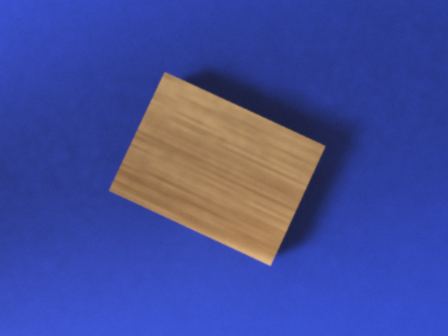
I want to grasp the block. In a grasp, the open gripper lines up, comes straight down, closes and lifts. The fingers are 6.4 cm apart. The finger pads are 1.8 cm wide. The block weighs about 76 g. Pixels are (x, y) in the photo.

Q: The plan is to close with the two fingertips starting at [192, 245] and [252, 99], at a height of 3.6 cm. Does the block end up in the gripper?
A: No.
